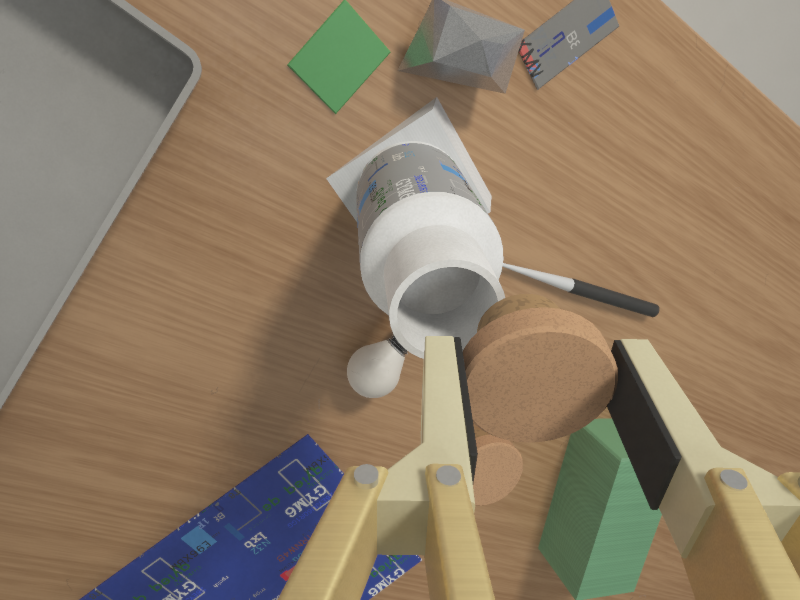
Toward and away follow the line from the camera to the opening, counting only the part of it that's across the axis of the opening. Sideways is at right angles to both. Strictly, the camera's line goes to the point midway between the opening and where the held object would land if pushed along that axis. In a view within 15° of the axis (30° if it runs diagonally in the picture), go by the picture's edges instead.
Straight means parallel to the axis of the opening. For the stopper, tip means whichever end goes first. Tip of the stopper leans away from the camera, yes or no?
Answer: No
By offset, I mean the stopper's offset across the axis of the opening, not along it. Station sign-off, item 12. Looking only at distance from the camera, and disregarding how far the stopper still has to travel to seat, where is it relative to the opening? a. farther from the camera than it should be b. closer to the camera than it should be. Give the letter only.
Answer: a
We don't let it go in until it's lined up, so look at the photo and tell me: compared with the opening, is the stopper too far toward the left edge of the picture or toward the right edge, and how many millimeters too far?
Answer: Toward the right edge, 17 mm
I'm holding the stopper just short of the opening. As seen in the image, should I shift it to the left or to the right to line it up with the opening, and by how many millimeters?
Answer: To the left, 17 mm
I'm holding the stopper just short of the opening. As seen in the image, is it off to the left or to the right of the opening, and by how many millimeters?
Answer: To the right, 17 mm
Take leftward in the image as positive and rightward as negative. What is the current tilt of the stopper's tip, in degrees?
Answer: -6°
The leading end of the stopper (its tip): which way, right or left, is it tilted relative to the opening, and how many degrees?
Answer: Right, 6°
